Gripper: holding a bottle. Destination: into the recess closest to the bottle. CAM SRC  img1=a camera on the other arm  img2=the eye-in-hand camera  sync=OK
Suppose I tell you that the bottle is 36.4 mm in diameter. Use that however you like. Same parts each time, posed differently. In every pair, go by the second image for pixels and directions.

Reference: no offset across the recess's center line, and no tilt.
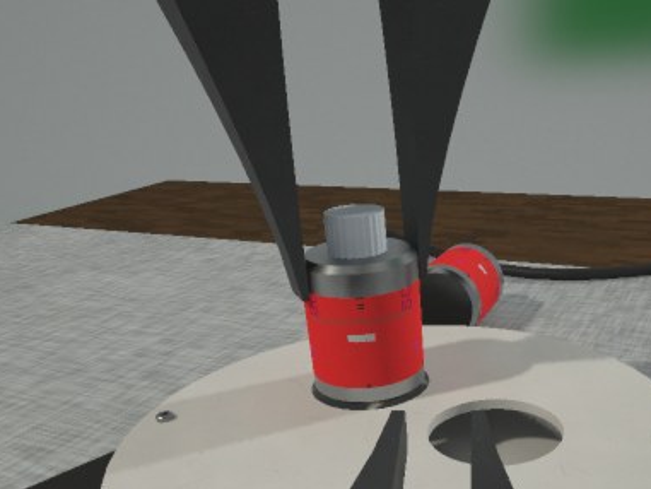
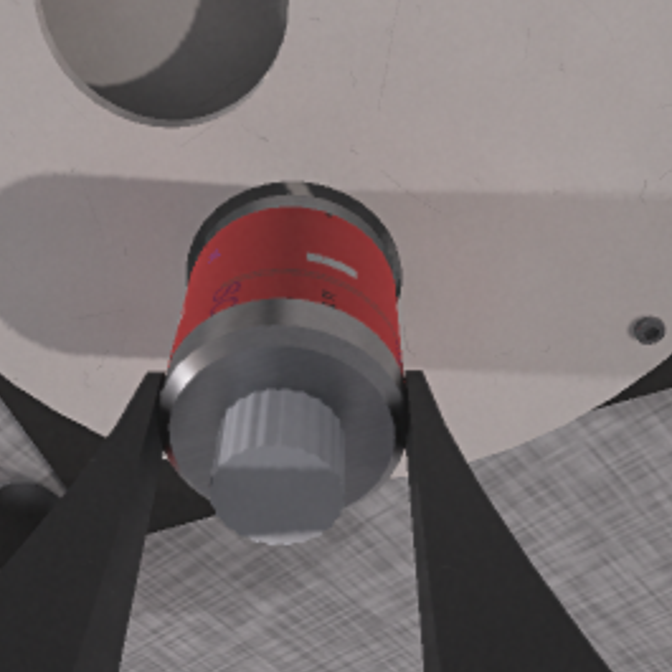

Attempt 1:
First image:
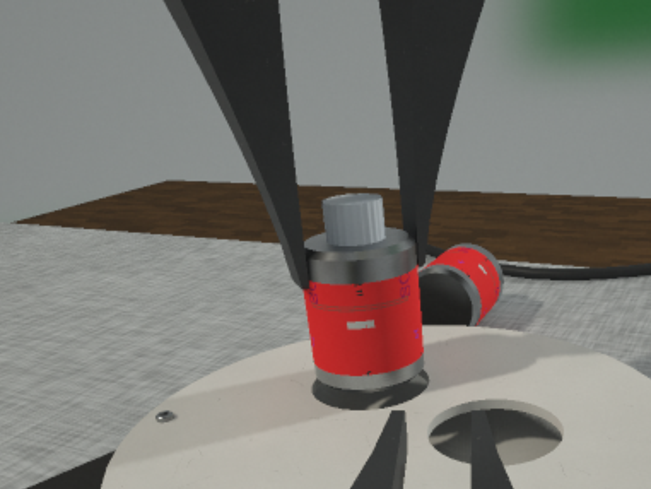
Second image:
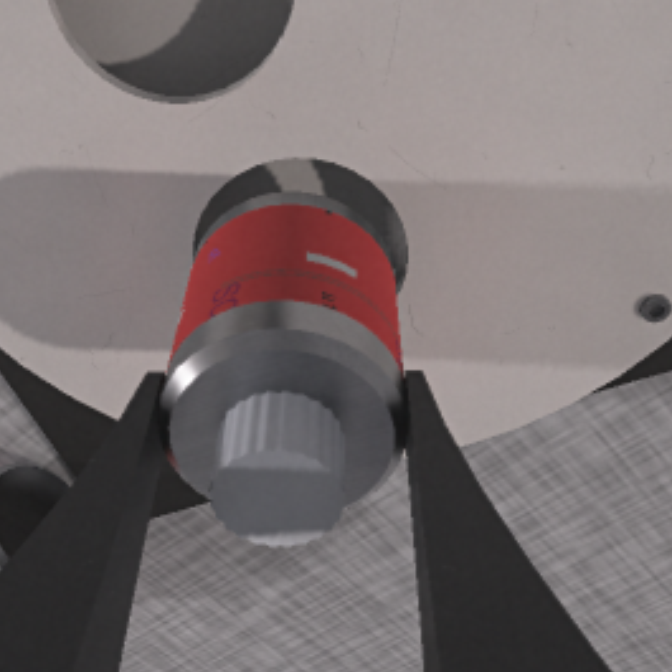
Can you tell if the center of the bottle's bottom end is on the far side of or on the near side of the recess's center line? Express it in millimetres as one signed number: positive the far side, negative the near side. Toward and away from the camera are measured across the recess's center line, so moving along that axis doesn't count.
2.3

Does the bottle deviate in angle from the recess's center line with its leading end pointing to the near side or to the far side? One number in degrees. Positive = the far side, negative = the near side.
-1
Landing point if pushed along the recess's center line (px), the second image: (293, 270)

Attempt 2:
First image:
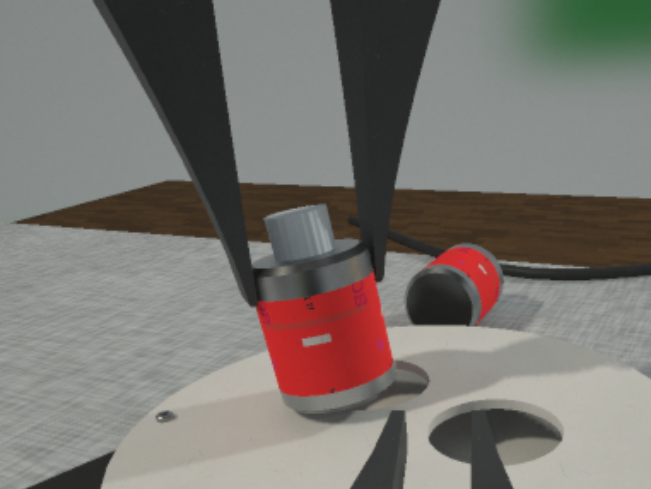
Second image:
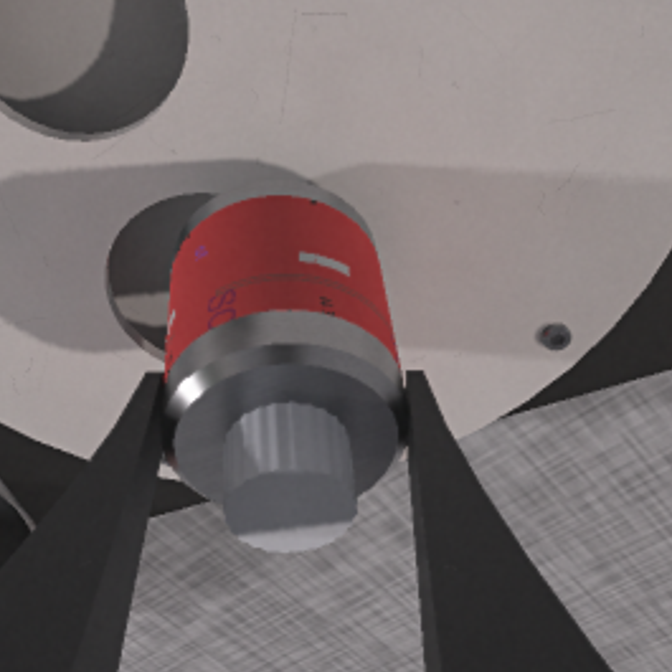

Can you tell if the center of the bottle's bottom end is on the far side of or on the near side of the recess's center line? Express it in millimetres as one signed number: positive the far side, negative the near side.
-9.9

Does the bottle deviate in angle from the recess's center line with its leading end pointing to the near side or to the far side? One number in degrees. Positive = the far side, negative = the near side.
-6
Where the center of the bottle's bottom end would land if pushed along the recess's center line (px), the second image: (275, 254)
